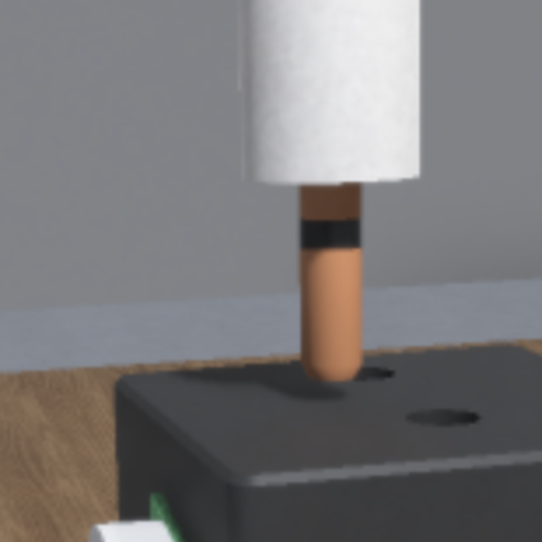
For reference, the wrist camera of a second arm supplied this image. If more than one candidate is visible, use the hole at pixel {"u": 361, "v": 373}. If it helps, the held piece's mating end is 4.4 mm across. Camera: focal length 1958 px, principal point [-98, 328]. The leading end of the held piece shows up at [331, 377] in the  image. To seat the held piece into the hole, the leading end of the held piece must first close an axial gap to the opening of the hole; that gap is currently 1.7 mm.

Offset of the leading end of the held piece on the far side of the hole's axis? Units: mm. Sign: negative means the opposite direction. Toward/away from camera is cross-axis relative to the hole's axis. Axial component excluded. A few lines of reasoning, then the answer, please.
Tip at [331, 377], hole at [361, 373]
Gap along the axis ≈ 1.7 mm
Pushed straight in, it lands at [332, 399]
Its miss has a component of 25.6 px towards the camera
Scale that way ≈ 2.81 px/mm
Offset = 25.6 / 2.81 = 9.1 mm
Answer: -9.1
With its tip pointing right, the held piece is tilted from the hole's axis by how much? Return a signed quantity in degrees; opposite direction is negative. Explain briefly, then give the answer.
Tip at [331, 377]
20 mm back along its center line: [329, 97]
If it were straight, that would be at [326, 97]
The difference has a component of 2.7 px right
At about 14.57 px/mm, that's 2.7 / 14.57 = 0.2 mm
Its tail end leans asin(0.2 / 20) = 1° that way, so its tip points left
Answer: -1
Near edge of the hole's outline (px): [362, 380]
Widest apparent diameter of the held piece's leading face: 46 px
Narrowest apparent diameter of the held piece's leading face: 7 px
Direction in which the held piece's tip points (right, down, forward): [0.04, 0.99, 0.14]
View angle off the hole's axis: 78°
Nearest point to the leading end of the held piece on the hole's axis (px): [361, 352]
